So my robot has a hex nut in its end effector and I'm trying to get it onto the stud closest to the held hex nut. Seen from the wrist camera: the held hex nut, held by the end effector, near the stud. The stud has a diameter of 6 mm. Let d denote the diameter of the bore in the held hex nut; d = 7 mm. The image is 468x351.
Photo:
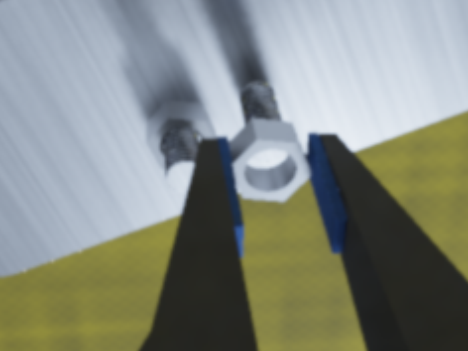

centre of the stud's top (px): (269, 146)
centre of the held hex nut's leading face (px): (264, 147)
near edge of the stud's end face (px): (266, 130)
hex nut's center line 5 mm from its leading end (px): (270, 170)
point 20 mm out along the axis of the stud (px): (295, 246)
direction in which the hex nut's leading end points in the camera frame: [-0.06, -0.50, 0.87]
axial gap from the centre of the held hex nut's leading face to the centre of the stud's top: 3.3 mm
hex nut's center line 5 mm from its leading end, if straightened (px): (270, 170)
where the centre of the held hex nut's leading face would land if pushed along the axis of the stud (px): (261, 133)

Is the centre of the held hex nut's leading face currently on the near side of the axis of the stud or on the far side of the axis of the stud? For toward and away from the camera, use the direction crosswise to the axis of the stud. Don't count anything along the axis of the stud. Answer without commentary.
near side

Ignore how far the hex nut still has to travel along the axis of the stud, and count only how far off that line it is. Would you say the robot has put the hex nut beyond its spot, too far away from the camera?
No

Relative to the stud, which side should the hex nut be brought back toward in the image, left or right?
Right
